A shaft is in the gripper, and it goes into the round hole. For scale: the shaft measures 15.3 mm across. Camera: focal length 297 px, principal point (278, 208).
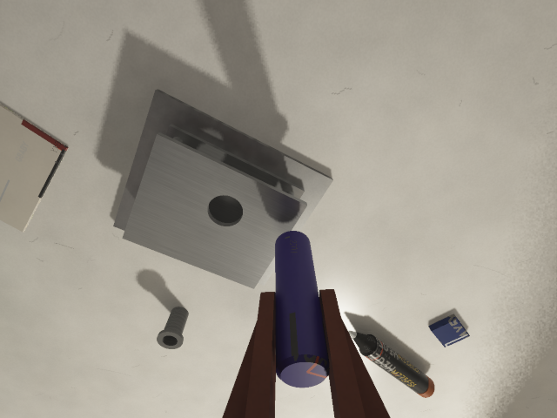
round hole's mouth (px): (225, 211)
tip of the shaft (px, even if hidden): (292, 243)
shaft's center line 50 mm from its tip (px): (301, 348)
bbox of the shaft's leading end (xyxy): [278, 231, 306, 254]
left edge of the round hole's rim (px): (207, 209)
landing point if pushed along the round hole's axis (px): (291, 233)
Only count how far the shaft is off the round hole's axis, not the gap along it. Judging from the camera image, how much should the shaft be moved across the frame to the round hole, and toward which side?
30.8 mm toward the left
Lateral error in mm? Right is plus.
30.8 mm
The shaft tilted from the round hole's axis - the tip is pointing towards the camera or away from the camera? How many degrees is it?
towards, 4 degrees
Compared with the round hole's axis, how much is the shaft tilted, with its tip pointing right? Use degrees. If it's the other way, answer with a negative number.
-1
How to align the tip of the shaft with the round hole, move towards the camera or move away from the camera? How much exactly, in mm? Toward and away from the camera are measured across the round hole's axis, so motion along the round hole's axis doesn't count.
towards, 8.1 mm
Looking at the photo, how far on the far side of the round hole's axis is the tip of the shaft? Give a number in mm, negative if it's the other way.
8.1
